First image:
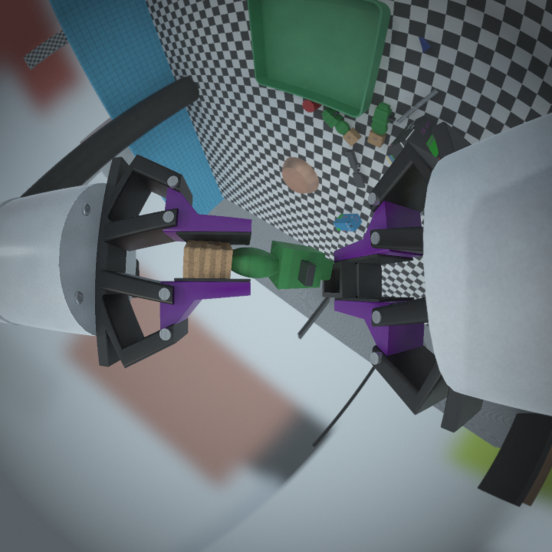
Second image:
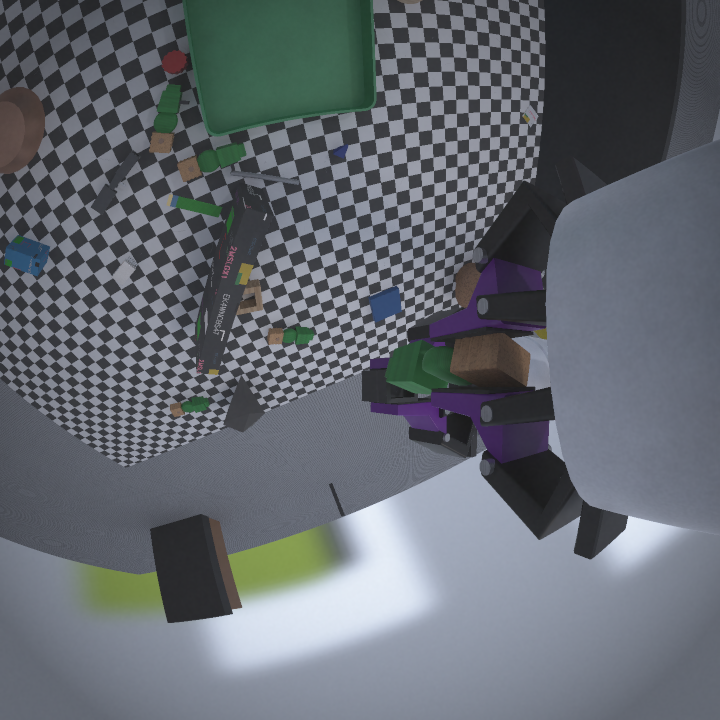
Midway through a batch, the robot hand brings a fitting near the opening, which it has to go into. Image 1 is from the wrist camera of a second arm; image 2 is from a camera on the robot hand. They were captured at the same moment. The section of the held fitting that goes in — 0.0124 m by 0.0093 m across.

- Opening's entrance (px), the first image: [331, 280]
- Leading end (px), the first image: [326, 267]
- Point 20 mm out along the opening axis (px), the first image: [290, 279]
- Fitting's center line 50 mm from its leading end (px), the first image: [218, 259]
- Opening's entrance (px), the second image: [402, 386]
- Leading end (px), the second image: [396, 372]
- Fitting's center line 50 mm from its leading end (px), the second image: [481, 363]
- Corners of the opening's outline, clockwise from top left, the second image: [390, 374], [414, 374], [414, 396], [390, 398]
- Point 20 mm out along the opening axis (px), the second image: [431, 386]
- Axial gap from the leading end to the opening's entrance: 0 mm
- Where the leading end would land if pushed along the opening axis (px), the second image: [395, 372]
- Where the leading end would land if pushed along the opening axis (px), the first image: [327, 267]
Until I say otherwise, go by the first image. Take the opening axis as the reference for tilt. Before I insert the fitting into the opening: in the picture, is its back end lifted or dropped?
Lifted
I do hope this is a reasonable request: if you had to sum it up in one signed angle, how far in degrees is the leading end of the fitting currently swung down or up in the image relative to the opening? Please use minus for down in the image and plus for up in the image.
-2°
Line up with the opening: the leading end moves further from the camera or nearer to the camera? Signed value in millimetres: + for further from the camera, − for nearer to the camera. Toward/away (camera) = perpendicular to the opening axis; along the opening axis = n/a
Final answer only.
-4
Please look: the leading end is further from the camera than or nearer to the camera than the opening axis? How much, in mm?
Further, 4 mm
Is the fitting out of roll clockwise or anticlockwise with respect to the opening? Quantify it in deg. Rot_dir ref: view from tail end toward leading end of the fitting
Clockwise, 20 degrees
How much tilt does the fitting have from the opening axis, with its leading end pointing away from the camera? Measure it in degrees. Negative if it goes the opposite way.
0
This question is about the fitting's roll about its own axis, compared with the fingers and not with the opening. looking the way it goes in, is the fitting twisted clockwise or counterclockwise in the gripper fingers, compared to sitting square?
clockwise
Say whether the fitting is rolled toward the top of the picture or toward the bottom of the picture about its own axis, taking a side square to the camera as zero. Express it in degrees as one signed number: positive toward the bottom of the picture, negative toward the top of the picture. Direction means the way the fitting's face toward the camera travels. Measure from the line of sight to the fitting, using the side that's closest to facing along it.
13
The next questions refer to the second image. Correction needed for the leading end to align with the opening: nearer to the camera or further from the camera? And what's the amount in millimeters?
Further, 4 mm
